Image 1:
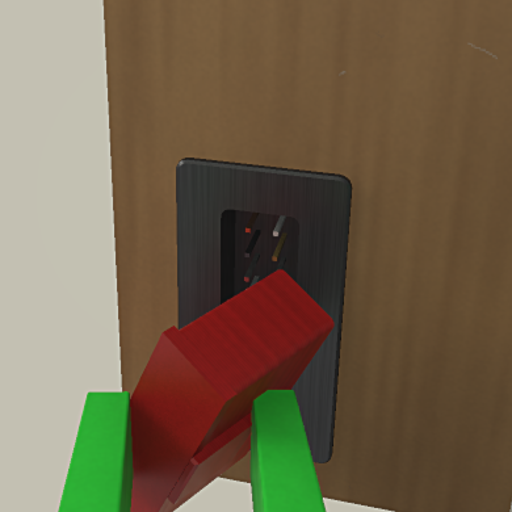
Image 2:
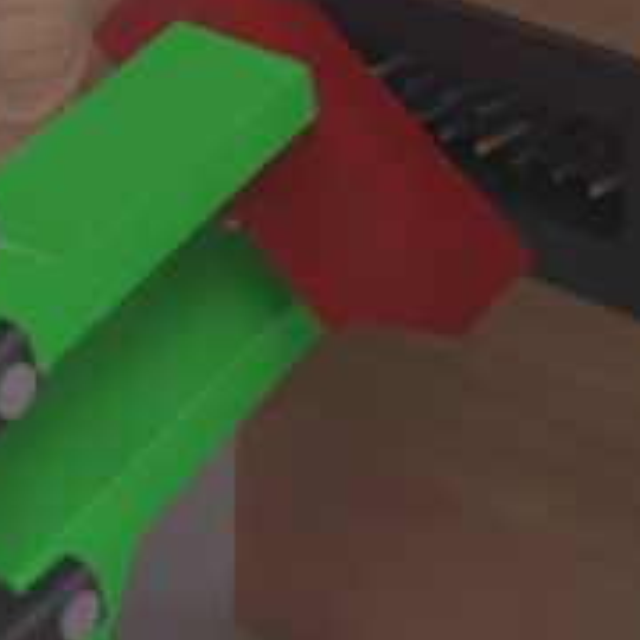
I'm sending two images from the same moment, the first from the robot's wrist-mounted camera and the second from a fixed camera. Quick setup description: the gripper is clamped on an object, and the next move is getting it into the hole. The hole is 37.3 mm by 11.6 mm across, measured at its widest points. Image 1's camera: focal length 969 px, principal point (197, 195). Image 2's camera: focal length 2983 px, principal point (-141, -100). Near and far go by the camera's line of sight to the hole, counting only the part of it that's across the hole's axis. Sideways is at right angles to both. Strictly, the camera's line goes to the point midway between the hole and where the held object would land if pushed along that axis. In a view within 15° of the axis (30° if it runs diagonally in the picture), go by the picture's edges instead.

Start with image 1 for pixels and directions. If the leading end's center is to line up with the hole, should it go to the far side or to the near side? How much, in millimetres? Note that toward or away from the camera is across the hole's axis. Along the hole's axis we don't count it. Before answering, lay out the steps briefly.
Image 1: leading end at (261, 368), hole at (256, 321)
Image 2: leading end at (379, 162), hole at (453, 128)
Let g be the gap along the axis, d the offset away from image 1's camera, and s the offset to the right in image 1
s ≈ 3.1 mm
In image 1 it looks 6.1 mm out along the axis: 0.58 g + 0.81 d - 0.01 s = 6.1
In image 2 it looks -0.6 mm across the axis (down is positive): -0.84 d + 0.55 s = -0.6
Solving: g = 6.7 mm, d = 2.7 mm
=> near side, 2.7 mm
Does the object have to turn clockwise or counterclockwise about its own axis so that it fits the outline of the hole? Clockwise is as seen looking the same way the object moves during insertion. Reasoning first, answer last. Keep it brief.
Across its leading end, its midline runs from (236, 342) to (287, 395)
Matched to the hole, that would run from (233, 353) to (290, 384)
So it's rolled about 26° clockwise
=> counterclockwise
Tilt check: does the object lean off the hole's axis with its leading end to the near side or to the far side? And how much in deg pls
near side, 9 deg
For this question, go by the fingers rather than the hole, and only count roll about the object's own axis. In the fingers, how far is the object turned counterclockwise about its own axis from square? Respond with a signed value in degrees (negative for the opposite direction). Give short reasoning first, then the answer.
Across its leading end, its midline runs from (236, 342) to (287, 395)
Square in the fingers, that would run from (233, 353) to (290, 384)
So it's rolled about 25° clockwise
=> -25
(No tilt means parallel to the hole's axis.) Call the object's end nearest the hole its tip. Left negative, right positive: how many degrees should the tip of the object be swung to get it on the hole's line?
-26°
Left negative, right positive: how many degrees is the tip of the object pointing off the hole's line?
26°
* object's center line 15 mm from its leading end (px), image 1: (190, 418)
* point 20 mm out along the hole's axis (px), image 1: (224, 402)
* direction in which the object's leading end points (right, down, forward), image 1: [0.69, -0.34, 0.64]
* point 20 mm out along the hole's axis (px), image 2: (321, 201)
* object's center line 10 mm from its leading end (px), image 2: (320, 149)
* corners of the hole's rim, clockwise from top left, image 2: (298, 18), (627, 132), (619, 246), (296, 124)
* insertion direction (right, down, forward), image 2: [0.72, -0.28, 0.63]
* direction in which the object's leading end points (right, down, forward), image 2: [0.66, 0.18, 0.73]
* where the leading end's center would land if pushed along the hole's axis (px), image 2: (422, 138)
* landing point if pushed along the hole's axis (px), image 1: (271, 343)
